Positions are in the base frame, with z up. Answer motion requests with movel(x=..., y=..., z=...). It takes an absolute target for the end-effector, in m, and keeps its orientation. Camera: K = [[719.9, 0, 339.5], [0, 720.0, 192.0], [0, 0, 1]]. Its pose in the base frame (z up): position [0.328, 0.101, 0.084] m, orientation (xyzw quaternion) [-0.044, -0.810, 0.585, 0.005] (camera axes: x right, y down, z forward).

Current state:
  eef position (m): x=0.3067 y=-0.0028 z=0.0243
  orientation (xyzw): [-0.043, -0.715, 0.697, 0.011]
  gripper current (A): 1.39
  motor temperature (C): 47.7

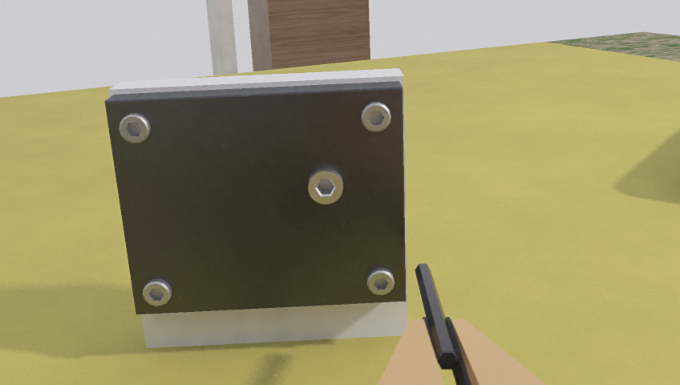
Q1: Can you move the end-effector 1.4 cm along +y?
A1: movel(x=0.3067, y=0.0112, z=0.0243)
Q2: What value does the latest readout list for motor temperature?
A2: 47.7 C
